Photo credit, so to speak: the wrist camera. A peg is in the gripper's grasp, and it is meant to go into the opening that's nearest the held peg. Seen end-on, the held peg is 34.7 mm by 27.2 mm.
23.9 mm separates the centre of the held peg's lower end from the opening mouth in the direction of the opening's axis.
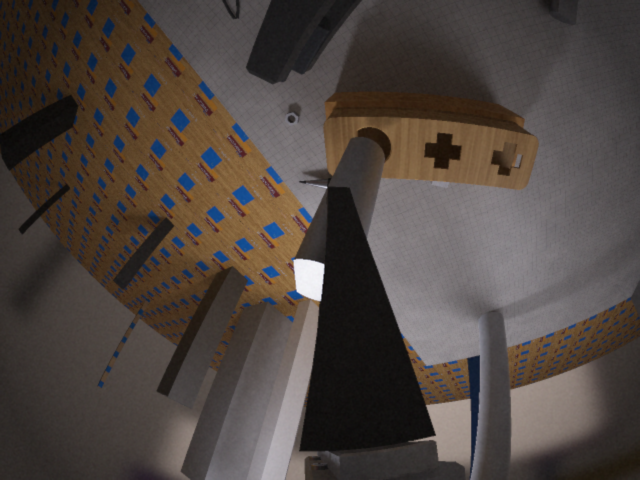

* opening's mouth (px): (370, 147)
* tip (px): (361, 157)
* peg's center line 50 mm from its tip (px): (346, 199)
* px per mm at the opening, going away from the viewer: 1.1
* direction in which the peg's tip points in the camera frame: [0.29, -0.74, 0.60]
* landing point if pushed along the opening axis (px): (363, 146)
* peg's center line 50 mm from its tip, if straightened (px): (356, 190)

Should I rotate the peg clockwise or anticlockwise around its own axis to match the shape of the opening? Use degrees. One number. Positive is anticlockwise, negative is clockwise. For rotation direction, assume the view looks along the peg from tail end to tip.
+10

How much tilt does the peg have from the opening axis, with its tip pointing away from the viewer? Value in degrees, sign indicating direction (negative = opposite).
-9

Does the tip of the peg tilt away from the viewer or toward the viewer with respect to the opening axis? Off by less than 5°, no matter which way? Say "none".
toward

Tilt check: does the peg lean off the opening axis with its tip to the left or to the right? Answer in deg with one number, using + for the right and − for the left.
+6

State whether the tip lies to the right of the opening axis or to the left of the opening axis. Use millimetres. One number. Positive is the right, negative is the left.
-6

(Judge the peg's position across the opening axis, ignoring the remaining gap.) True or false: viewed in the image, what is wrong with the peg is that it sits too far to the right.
False
